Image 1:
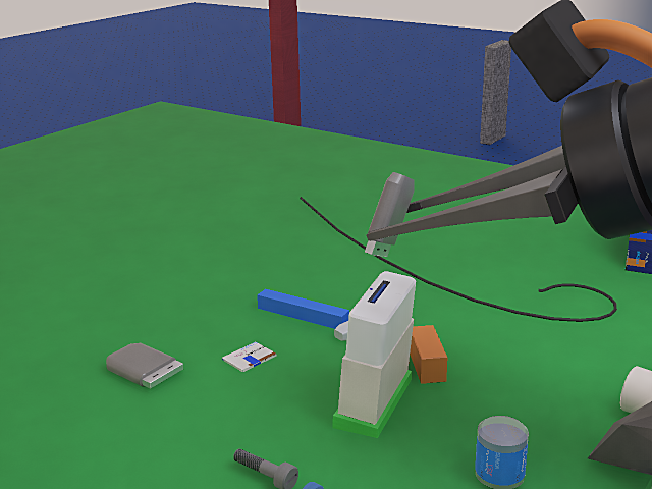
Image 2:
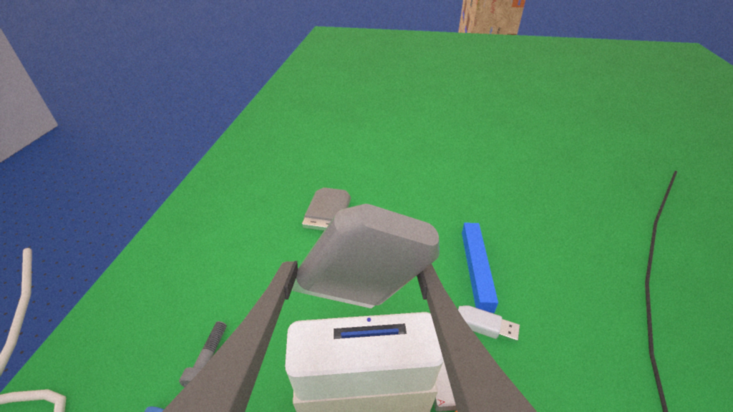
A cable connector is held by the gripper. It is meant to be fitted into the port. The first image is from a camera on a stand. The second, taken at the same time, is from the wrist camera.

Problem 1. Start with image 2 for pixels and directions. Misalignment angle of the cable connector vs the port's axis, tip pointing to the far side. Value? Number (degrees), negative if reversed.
7

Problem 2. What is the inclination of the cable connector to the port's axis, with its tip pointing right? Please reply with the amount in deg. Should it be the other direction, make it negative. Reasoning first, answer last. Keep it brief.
Tip at [333, 294]
50 mm back along its center line: [399, 225]
If it were straight, that would be at [323, 200]
The difference has a component of 74.9 px right
At about 3.55 px/mm, that's 74.9 / 3.55 = 21.1 mm
Its back end leans asin(21.1 / 50) = 25° that way, so its tip points left
Answer: -25

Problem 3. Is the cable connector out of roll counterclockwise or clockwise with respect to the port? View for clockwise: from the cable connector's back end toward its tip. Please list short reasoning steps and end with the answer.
Across its tip, its midline runs from [292, 285] to [371, 302]
Matched to the port, that would run from [292, 288] to [371, 299]
So it's rolled about 4° clockwise
Answer: clockwise

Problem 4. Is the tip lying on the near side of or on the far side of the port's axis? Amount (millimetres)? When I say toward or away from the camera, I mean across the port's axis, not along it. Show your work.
Image 2: tip at [333, 294], port at [370, 331]
Image 1: tip at [376, 254], port at [379, 291]
Let g be the gap along the axis, d the offset away from image 2's camera, and s the offset to the right in image 2
s ≈ -14.2 mm
In image 2 it looks 12.6 mm out along the axis: 0.43 g + 0.9 d + 0.08 s = 12.6
In image 1 it looks 22.0 mm out along the axis: 0.88 g + 0.14 d + 0.45 s = 22.0
Solving: g = 32.3 mm, d = -0.2 mm
Answer: 0.2 mm to the near side
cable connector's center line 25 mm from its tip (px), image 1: [389, 215]
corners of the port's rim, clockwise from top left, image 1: [383, 280], [390, 282], [374, 303], [366, 301]
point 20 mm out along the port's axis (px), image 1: [381, 263]
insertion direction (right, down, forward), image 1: [-0.06, 0.90, 0.43]
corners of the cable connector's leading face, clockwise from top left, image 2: [293, 279], [371, 297], [371, 308], [291, 291]
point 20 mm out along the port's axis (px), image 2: [370, 308]
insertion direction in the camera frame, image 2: [0.00, 0.70, 0.71]
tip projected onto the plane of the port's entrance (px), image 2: [337, 333]
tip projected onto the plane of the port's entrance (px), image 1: [371, 301]
